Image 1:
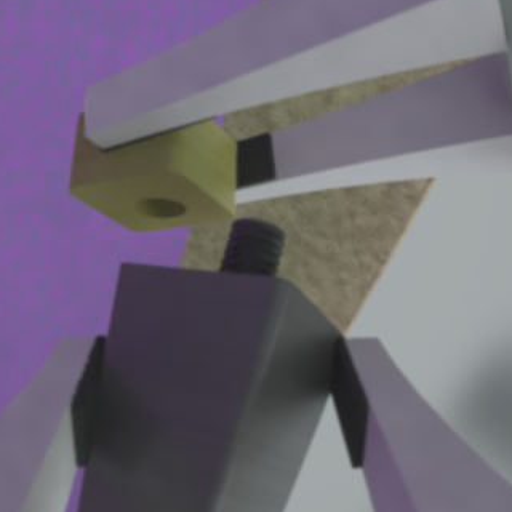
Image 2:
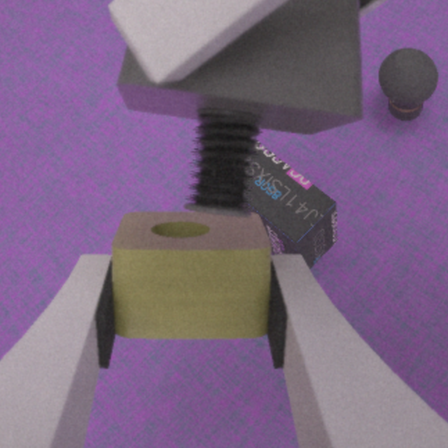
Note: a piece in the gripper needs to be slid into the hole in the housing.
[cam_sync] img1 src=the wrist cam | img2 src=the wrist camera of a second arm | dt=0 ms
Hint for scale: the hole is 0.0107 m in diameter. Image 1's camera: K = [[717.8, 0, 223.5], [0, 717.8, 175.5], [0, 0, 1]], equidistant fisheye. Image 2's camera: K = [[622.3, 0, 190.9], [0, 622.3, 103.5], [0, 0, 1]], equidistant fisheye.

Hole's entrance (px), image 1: [159, 208]
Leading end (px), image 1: [259, 229]
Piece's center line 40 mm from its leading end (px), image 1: [196, 457]
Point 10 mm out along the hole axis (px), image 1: [156, 257]
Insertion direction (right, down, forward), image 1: [0.03, -0.91, 0.40]
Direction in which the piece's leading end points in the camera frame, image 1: [0.26, -0.87, 0.42]
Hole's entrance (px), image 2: [180, 229]
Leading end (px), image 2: [217, 213]
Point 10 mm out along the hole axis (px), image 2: [180, 174]
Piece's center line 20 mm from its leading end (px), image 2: [235, 72]
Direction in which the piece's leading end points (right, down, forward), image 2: [-0.13, 0.98, -0.12]
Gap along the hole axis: 9.1 mm
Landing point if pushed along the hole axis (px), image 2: [216, 274]
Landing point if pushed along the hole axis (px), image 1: [260, 180]

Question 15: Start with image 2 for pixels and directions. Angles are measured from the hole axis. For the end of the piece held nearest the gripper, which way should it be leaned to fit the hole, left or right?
left

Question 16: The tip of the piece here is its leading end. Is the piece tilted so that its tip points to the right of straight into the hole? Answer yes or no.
no

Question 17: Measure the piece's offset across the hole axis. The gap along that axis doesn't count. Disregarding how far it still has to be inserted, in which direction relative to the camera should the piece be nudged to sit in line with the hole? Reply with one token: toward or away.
away

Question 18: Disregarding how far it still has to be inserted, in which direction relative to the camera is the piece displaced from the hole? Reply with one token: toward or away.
toward

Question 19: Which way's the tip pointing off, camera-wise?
Toward the camera.

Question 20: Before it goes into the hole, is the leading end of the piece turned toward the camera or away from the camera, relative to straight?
toward
